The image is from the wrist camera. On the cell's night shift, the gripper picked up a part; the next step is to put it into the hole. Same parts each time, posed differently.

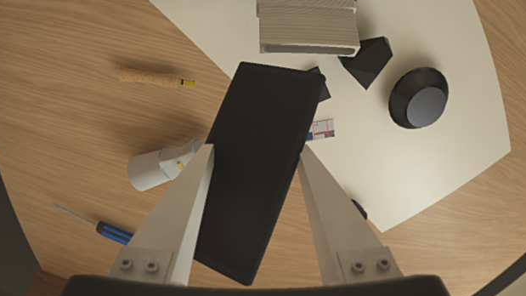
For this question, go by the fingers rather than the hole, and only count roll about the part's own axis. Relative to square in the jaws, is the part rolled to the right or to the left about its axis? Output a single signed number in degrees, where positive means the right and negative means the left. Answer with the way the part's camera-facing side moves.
-22
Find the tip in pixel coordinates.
[281, 69]
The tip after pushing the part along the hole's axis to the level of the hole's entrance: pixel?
[280, 50]

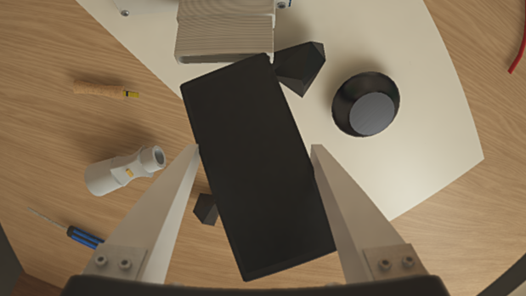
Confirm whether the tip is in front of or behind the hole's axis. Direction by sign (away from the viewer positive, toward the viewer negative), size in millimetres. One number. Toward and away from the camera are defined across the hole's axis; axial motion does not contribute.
-3.5
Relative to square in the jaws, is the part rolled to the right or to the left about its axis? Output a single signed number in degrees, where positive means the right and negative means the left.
-7
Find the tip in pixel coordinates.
[222, 69]
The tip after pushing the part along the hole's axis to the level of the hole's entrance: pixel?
[223, 55]

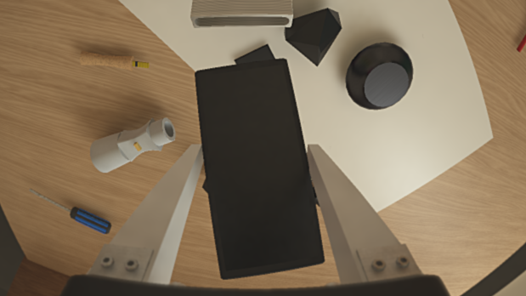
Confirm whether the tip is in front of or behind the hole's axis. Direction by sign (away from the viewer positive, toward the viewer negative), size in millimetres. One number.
9.3
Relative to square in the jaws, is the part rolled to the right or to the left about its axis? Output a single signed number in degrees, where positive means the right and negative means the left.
0
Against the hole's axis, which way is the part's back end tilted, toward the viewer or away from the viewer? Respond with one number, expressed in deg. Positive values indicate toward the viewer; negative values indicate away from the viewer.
1
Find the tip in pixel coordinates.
[240, 65]
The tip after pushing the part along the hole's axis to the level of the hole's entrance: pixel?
[241, 29]
